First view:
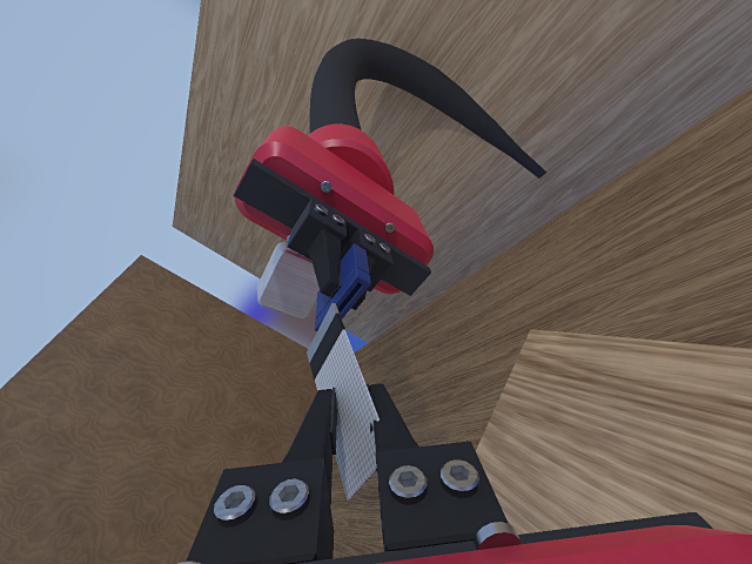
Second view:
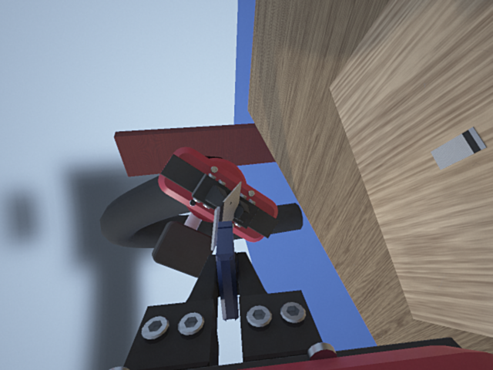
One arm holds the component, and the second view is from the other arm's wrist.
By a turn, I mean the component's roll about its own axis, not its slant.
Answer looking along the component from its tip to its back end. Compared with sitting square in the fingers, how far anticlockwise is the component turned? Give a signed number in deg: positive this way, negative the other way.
29

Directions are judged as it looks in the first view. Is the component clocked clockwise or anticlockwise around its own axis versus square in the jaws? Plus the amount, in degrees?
29° clockwise
